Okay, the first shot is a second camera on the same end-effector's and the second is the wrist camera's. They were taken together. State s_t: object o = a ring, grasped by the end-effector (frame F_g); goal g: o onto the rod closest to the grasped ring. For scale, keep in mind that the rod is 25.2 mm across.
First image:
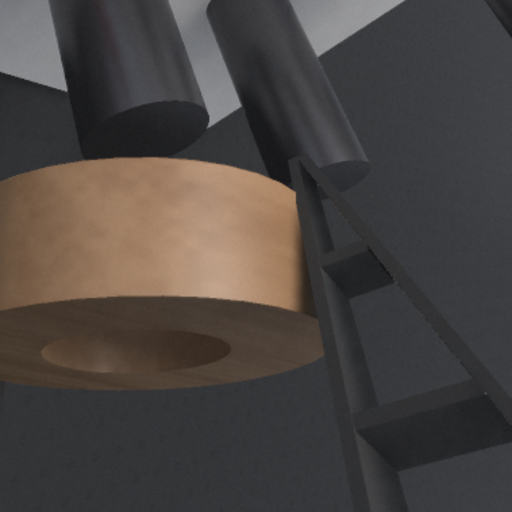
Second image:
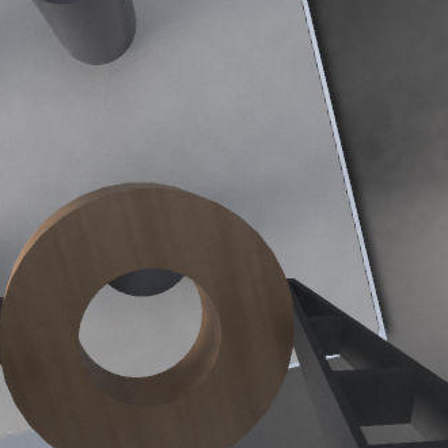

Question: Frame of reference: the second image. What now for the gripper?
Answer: Tilt the ring's rear end 11.1° left and 7.1° up in the image, pivoting on its leading end. Shift the ring 0.8 mm left and 14.4 mm up in the image. Then guide it straight on.

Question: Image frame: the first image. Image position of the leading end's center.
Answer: (134, 236)

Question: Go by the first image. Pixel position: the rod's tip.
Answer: (146, 136)

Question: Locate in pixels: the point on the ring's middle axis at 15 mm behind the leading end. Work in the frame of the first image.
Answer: (136, 342)

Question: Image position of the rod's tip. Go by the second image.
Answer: (141, 243)

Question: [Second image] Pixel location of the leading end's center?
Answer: (139, 316)

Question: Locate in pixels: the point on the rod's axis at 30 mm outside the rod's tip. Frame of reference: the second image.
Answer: (132, 247)

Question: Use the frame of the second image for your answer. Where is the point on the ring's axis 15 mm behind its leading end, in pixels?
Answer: (149, 337)

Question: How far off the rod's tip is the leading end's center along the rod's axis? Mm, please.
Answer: 21.8 mm

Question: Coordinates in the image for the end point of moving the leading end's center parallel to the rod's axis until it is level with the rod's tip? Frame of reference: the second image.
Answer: (145, 304)

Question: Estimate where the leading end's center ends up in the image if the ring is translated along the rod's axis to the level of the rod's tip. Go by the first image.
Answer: (104, 114)

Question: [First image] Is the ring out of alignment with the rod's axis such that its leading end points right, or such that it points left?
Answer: right

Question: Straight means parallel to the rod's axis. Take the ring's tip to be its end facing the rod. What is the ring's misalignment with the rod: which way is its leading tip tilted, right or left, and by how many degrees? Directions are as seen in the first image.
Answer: Right, 13.0 degrees
